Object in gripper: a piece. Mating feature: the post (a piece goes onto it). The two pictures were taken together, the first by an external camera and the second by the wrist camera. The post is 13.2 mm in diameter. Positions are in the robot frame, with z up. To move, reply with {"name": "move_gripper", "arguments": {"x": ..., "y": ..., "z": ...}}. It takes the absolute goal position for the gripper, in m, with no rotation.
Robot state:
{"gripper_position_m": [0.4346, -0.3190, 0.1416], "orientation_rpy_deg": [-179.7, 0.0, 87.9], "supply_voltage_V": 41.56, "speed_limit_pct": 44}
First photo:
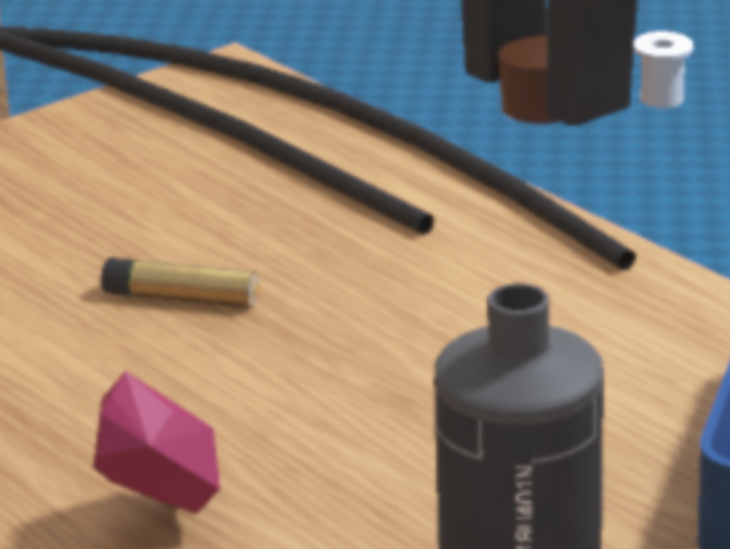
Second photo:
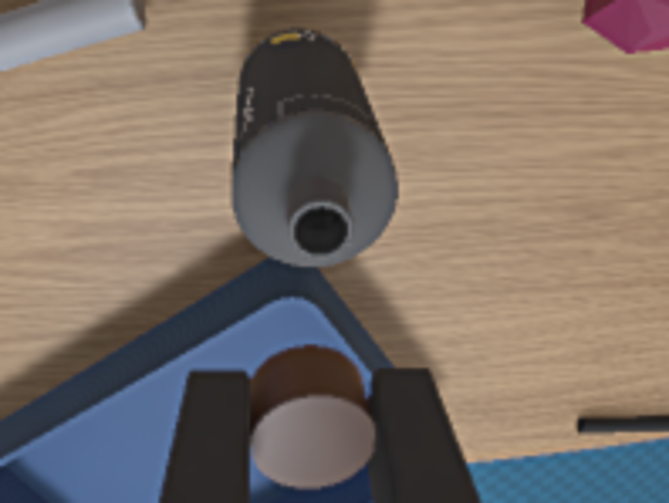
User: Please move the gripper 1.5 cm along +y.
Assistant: {"name": "move_gripper", "arguments": {"x": 0.4346, "y": -0.3040, "z": 0.1416}}

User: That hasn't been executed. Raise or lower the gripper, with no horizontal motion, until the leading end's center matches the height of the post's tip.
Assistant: {"name": "move_gripper", "arguments": {"x": 0.4346, "y": -0.3190, "z": 0.0964}}
